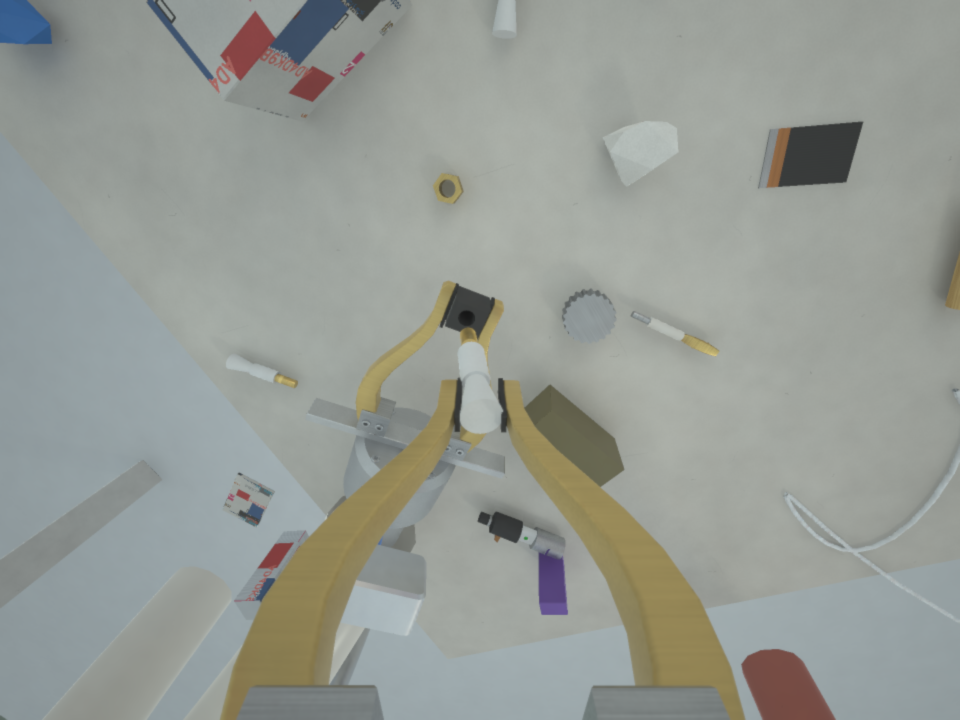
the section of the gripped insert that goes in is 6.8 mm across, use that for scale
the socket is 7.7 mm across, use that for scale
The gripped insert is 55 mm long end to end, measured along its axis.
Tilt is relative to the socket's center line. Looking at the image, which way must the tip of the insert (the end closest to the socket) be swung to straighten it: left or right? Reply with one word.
right
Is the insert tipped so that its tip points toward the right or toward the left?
Its tip points toward the left.
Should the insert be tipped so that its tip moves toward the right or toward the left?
Its tip should move toward the right.
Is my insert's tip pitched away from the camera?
No.
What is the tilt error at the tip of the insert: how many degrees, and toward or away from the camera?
2° toward the camera
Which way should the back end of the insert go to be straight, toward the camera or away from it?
Toward the camera, by 2°.
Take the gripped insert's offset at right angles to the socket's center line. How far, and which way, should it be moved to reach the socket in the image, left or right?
0.9 mm left
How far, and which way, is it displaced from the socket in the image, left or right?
0.9 mm right
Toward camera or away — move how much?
1.5 mm toward the camera.
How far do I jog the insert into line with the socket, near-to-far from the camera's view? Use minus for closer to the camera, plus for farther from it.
-1.5 mm
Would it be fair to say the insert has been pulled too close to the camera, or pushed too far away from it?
pushed
